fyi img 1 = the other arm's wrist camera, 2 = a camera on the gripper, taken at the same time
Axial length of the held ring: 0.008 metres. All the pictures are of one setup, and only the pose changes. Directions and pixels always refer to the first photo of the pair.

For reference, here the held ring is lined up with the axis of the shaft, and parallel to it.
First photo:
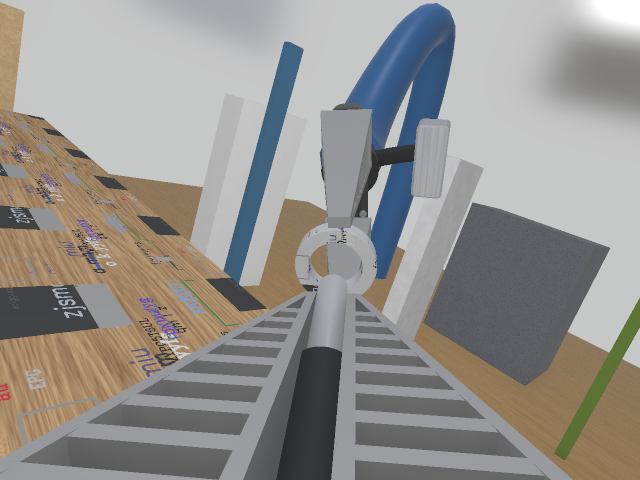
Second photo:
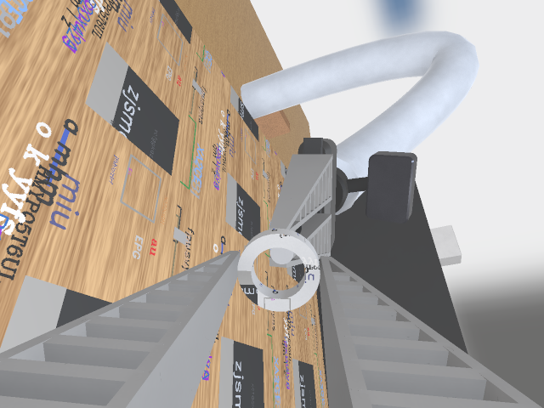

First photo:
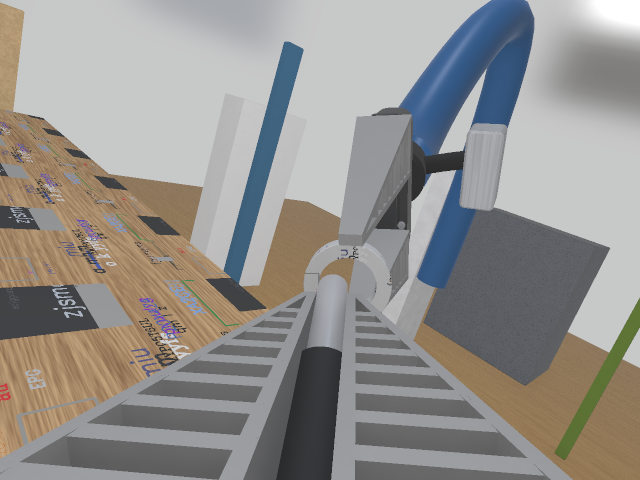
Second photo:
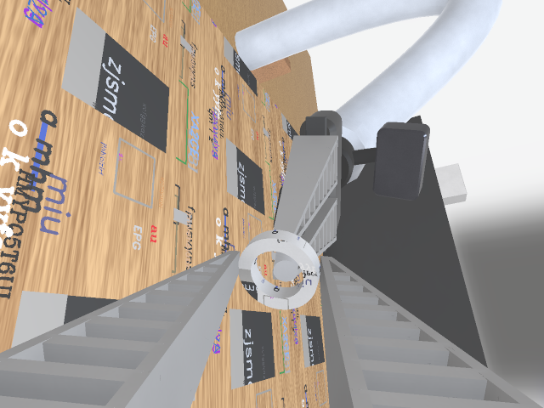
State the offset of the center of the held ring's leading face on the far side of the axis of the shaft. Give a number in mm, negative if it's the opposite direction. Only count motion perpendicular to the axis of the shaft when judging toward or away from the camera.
1.1
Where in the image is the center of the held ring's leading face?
[347, 286]
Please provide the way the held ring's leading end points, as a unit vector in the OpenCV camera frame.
[-0.10, 0.22, -0.97]

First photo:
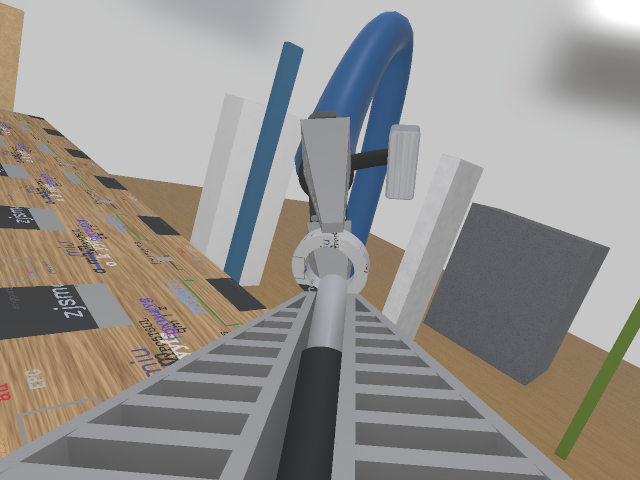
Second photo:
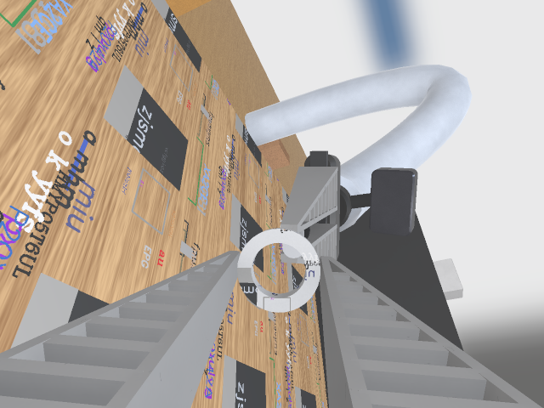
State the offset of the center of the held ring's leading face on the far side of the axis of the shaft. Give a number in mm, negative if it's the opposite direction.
6.1
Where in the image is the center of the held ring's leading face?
[328, 270]
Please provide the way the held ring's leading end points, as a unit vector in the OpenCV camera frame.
[-0.22, 0.42, -0.88]

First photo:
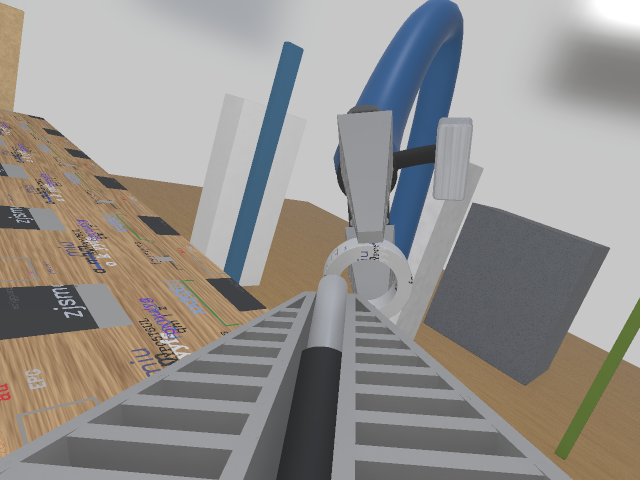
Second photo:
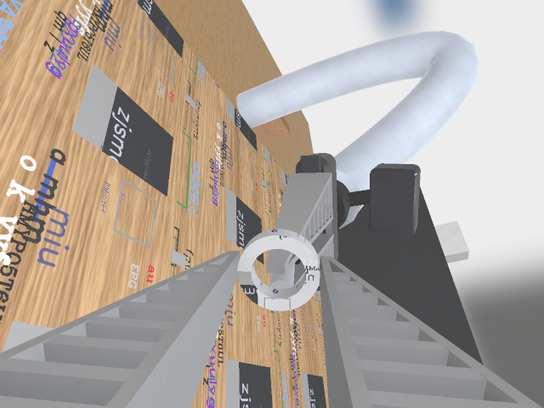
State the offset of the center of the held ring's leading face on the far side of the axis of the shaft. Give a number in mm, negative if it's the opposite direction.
-0.6
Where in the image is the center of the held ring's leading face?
[367, 286]
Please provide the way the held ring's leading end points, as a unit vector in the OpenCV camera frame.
[-0.04, 0.40, -0.92]
